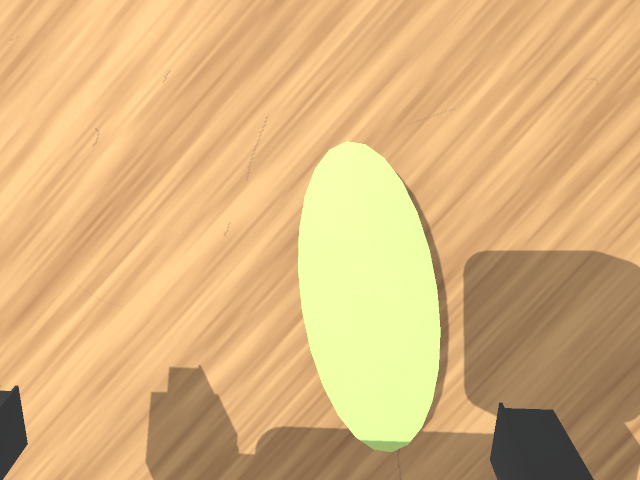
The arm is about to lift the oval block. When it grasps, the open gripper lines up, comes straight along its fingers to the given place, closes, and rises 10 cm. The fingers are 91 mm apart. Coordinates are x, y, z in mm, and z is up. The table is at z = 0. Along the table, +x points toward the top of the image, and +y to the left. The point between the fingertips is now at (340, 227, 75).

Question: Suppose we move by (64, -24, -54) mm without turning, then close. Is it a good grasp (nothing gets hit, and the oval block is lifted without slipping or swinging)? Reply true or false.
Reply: false

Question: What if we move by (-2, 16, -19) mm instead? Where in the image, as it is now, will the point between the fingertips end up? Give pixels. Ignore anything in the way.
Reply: (196, 396)

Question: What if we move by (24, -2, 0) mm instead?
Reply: (268, 299)

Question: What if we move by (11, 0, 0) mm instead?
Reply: (258, 367)

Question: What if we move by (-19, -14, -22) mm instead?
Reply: (330, 463)

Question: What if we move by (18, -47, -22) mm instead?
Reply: (476, 307)

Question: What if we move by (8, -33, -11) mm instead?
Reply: (419, 363)
